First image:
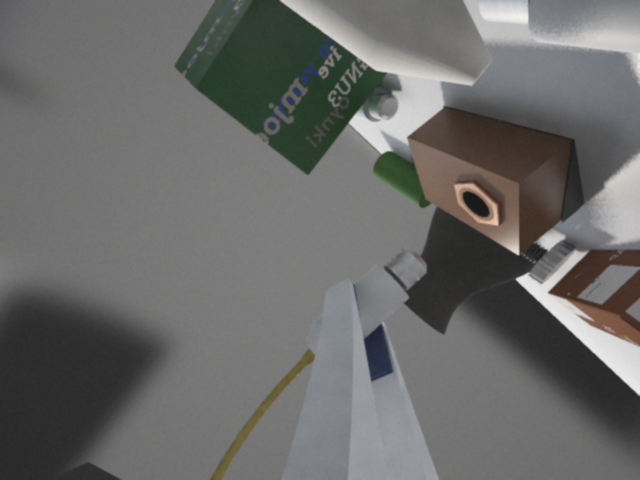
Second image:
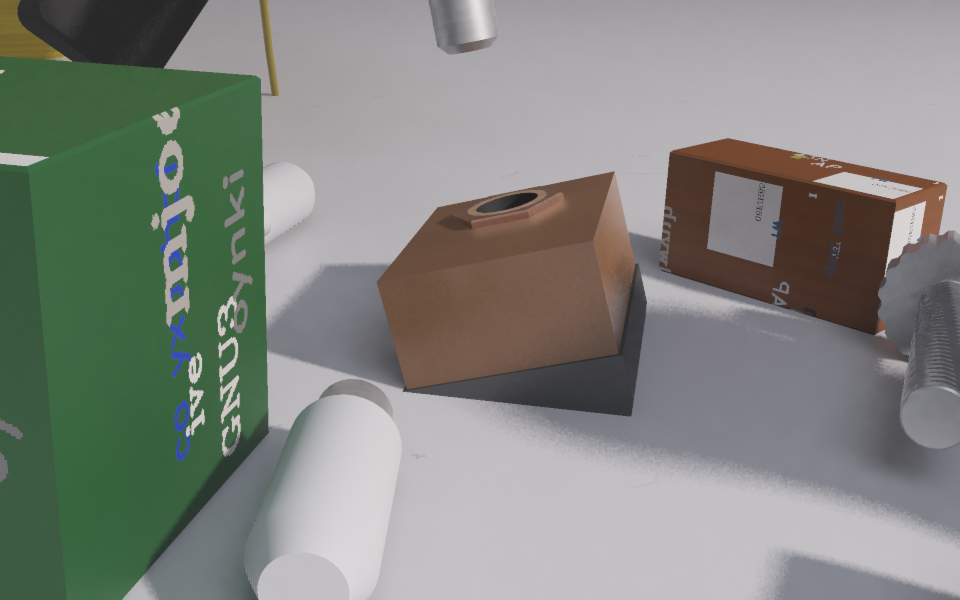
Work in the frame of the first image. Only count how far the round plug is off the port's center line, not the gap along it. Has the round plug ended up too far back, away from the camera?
No
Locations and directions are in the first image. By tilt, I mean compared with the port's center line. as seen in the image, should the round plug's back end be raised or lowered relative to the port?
it should be raised.
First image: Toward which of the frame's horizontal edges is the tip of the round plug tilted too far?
Toward the top edge
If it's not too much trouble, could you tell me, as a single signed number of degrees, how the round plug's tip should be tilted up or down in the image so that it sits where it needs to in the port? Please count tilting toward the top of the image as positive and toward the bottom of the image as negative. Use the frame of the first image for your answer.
-3°
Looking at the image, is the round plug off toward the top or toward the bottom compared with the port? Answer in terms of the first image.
It's off toward the bottom of the image.
